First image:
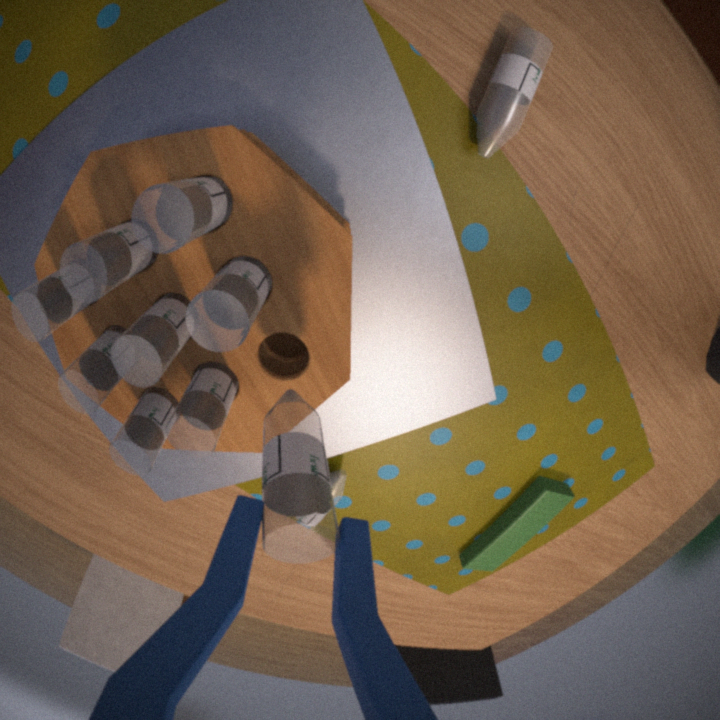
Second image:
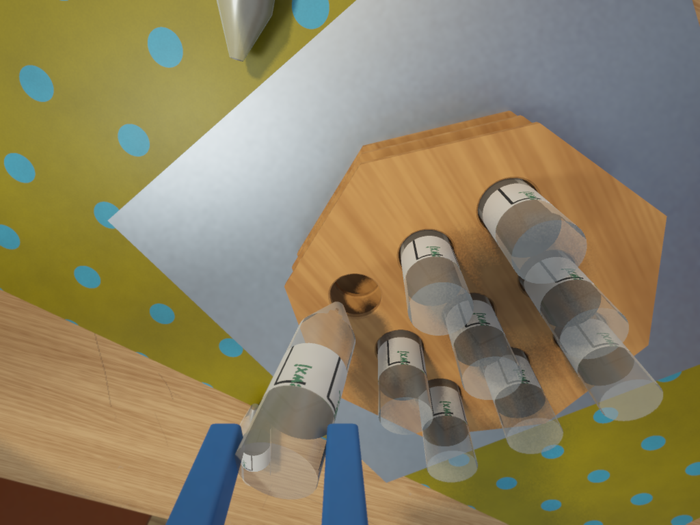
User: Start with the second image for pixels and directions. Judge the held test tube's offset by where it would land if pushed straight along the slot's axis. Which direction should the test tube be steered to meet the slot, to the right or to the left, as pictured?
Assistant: It should be steered to the right.

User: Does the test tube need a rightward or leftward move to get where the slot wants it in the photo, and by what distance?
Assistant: Rightward, 6.8 mm

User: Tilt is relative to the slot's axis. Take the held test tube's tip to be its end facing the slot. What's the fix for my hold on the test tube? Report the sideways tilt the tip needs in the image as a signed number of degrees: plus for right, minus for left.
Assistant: -7°

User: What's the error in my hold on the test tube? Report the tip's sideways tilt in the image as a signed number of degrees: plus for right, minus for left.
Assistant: 7°

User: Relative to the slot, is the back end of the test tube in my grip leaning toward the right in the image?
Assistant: No

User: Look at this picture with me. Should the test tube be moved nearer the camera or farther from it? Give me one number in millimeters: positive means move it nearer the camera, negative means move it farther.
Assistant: -5.7 mm
